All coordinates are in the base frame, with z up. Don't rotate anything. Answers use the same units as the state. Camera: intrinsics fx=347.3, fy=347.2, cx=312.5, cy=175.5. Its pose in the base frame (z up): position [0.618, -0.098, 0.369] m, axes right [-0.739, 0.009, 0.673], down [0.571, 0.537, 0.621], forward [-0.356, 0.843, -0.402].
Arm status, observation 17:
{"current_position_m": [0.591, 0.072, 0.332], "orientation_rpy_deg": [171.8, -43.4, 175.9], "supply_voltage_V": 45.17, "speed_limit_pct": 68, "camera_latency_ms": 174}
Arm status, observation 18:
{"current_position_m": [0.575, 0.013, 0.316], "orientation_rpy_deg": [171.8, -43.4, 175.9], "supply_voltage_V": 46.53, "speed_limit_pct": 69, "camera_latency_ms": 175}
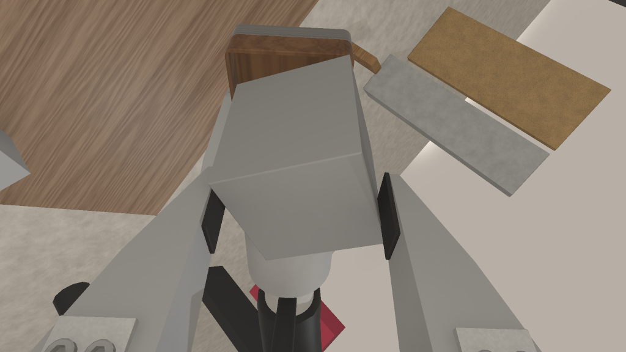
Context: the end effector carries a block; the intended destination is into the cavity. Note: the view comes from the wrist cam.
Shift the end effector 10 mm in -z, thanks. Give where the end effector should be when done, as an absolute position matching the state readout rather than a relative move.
[0.575, 0.013, 0.306]
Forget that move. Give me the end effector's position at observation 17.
[0.591, 0.072, 0.332]
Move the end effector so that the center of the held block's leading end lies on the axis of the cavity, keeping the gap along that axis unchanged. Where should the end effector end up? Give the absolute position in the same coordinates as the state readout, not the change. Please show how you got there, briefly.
Now at [0.575, 0.013, 0.316]
Move by [0.007, 0.000, -0.006]
x: 0.575 + 0.007 = 0.582
y: 0.013 + 0.000 = 0.013
z: 0.316 - 0.006 = 0.310
Final answer: [0.582, 0.013, 0.310]
